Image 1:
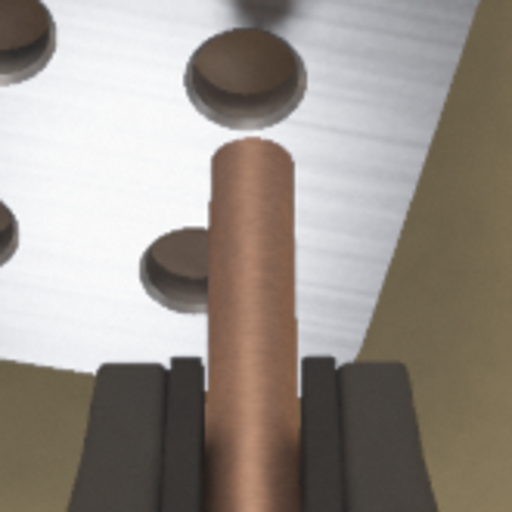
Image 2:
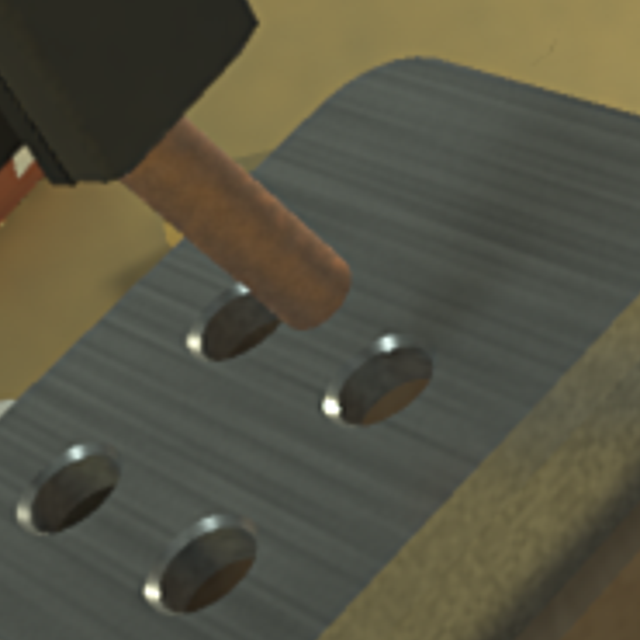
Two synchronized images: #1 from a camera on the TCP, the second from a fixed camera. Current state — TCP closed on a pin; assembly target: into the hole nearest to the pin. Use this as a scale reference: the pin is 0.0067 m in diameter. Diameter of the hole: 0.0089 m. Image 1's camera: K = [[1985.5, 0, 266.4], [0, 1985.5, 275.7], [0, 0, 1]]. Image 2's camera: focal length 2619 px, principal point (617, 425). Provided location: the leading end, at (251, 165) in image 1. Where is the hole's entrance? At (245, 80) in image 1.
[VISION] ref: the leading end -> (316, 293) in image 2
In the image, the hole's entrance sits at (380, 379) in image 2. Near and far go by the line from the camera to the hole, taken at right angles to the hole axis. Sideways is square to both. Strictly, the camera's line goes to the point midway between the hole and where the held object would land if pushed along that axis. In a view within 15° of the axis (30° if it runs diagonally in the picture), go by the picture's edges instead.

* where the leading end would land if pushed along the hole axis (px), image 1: (251, 88)
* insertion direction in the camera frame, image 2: [0.41, 0.67, 0.62]
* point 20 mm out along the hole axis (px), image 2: (259, 201)
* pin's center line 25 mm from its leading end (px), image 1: (252, 431)
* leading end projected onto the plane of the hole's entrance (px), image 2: (380, 387)
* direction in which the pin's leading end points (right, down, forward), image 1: [-0.01, -0.79, 0.61]
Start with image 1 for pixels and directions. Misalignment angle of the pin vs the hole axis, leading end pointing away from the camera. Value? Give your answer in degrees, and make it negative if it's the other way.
-13
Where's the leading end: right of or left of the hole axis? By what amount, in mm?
right, 0.5 mm
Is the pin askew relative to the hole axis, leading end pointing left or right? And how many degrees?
0 degrees
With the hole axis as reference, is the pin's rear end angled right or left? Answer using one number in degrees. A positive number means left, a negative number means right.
0
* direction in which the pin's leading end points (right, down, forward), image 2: [0.51, 0.48, 0.72]
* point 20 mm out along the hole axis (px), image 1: (244, 229)
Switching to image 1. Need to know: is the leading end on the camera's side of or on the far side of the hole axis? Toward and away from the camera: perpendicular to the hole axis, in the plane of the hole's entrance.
far side
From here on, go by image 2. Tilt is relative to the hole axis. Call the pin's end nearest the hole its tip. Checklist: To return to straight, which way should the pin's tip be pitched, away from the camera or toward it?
The tip should be pitched 7° toward the camera.
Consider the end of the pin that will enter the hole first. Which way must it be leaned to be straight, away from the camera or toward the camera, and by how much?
Toward the camera, 7°
